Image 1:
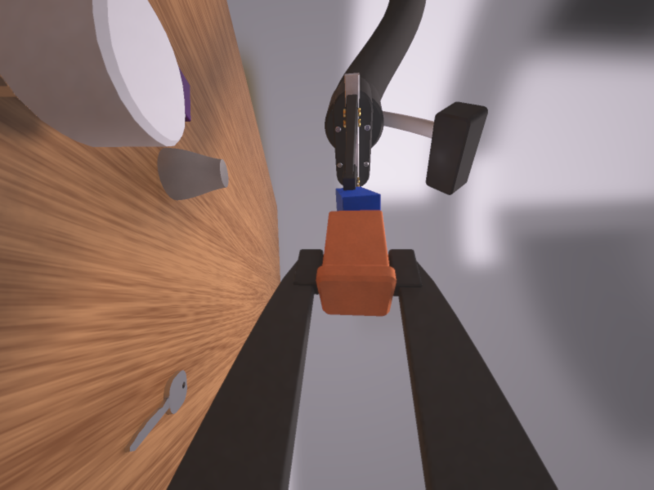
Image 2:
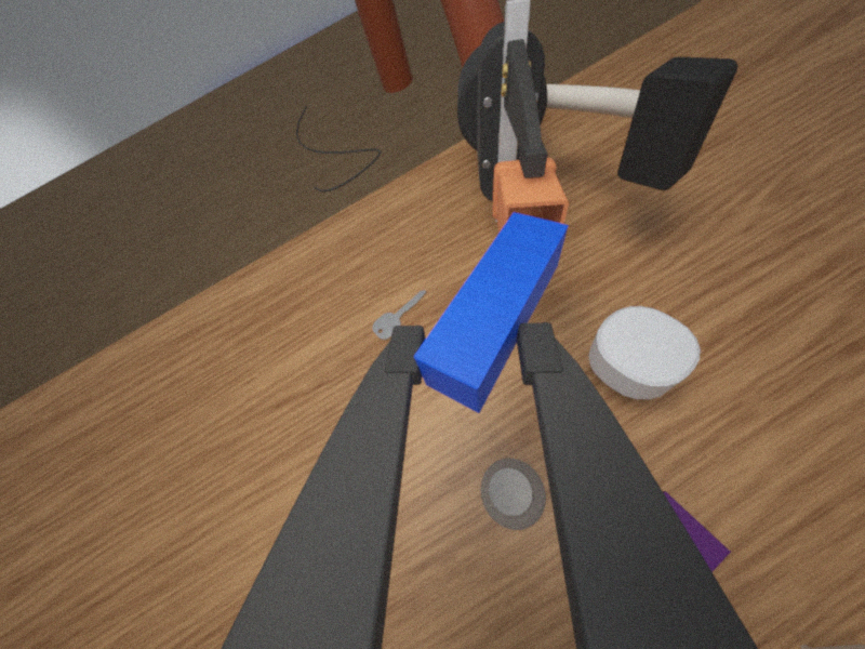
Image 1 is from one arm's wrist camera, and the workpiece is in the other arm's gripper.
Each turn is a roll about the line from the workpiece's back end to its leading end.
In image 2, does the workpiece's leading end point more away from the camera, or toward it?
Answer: Away

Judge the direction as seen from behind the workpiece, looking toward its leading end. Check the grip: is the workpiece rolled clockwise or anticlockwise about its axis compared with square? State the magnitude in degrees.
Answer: 2° anticlockwise
